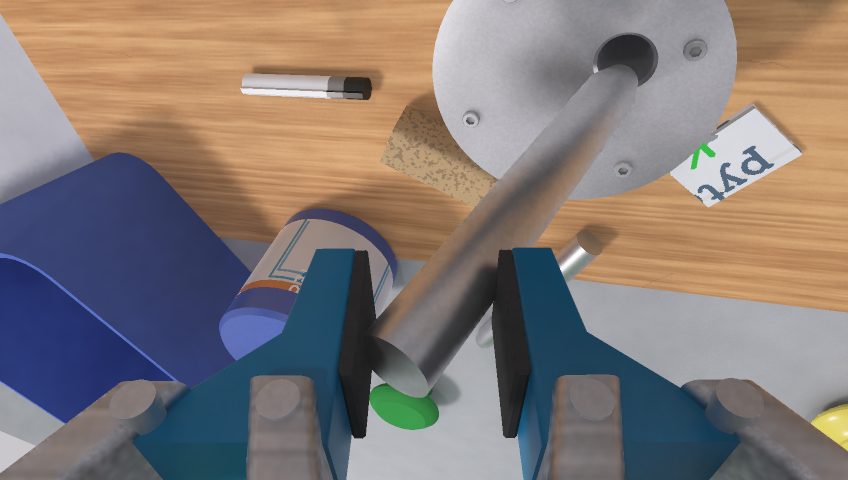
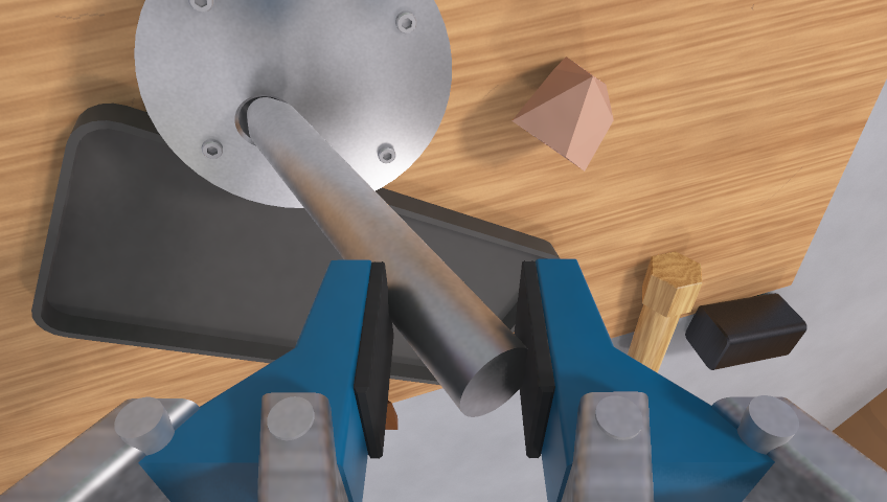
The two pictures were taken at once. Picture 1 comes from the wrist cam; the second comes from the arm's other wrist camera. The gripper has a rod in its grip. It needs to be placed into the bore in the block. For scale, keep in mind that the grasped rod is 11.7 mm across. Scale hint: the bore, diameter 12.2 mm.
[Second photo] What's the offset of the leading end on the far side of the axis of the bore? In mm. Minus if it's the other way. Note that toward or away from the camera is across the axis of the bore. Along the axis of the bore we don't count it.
-3.4
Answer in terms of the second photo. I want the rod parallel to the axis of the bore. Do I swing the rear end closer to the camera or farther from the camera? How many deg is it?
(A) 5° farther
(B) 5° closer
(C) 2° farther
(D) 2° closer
A
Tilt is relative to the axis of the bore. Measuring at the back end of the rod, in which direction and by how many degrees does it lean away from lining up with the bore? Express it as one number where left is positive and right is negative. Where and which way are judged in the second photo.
-18°
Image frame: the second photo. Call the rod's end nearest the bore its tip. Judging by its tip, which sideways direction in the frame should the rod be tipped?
Right
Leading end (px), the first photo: [619, 81]
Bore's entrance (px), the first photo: [624, 62]
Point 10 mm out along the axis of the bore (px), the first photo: [624, 83]
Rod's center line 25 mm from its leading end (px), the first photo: [576, 135]
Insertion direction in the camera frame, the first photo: [0.26, -0.67, 0.69]
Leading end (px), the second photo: [264, 114]
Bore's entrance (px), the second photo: [266, 122]
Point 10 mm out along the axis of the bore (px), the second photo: [267, 144]
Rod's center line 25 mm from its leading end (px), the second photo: [307, 163]
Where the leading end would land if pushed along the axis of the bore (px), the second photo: [264, 109]
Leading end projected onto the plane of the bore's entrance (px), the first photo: [620, 76]
